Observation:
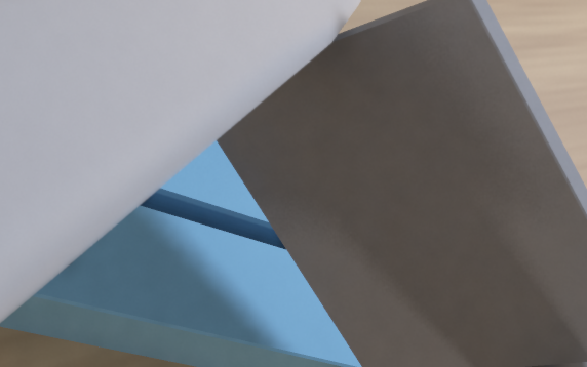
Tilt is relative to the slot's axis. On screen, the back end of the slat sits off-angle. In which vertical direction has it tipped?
Down

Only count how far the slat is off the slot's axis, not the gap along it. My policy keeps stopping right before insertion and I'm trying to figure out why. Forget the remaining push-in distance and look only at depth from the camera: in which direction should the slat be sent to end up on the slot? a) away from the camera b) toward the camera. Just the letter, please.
a

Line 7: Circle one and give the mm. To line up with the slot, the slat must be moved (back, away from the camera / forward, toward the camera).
Back, away from the camera, 5 mm

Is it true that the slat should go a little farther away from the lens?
Yes

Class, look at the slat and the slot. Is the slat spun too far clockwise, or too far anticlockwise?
clockwise

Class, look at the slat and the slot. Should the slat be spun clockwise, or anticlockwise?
anticlockwise

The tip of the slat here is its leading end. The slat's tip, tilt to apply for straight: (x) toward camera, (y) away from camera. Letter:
y

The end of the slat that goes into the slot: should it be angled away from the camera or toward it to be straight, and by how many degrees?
Away from the camera, 7°

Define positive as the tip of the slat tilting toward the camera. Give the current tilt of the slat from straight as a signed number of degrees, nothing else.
7
